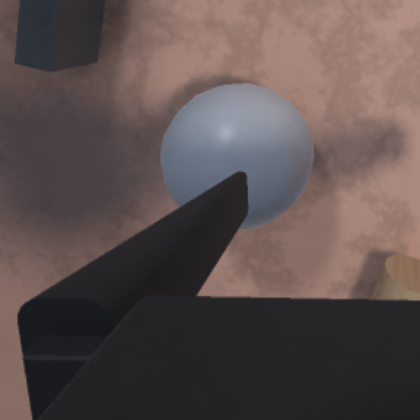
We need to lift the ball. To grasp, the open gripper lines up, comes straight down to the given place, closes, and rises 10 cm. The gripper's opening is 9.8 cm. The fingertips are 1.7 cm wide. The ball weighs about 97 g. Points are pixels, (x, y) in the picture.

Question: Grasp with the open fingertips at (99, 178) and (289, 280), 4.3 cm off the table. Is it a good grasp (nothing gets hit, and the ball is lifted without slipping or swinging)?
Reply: No.
